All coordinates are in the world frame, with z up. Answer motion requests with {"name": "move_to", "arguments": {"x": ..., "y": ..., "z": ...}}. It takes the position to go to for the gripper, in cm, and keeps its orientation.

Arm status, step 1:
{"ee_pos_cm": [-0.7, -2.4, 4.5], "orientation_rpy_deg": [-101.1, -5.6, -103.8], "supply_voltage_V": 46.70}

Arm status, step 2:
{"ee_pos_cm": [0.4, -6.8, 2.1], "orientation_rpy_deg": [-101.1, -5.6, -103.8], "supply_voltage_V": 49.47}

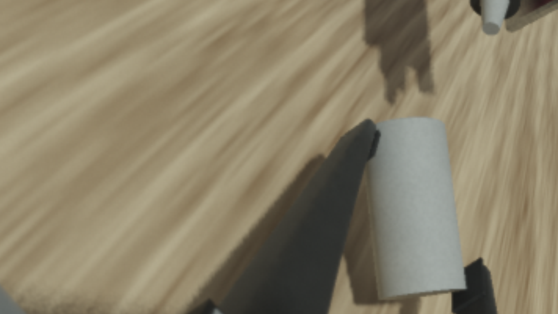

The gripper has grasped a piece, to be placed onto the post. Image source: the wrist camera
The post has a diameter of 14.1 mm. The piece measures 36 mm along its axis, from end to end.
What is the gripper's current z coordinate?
2.1 cm
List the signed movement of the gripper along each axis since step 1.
[1.1, -4.4, -2.4]
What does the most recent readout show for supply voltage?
49.47 V
